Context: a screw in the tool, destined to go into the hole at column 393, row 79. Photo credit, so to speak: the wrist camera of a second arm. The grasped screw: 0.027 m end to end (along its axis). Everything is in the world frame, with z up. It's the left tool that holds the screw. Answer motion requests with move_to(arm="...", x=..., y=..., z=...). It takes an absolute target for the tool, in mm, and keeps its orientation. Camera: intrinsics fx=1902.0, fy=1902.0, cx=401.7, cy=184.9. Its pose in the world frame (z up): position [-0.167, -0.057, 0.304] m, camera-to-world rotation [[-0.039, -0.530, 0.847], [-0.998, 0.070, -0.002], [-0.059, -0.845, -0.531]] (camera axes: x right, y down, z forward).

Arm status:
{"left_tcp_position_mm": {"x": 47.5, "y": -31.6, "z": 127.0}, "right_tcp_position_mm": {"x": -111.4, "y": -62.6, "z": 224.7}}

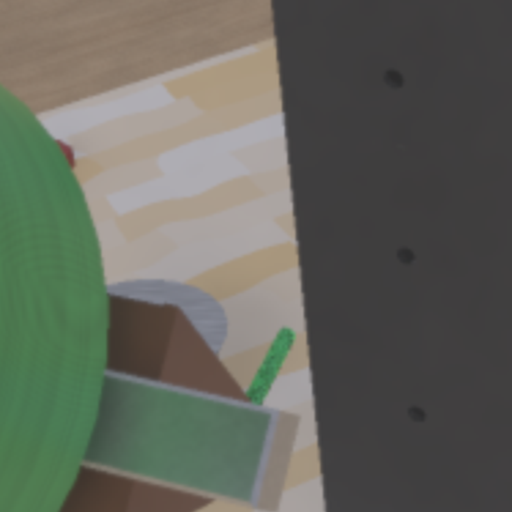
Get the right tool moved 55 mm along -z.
move_to(arm="right", x=-111.4, y=-62.6, z=169.7)
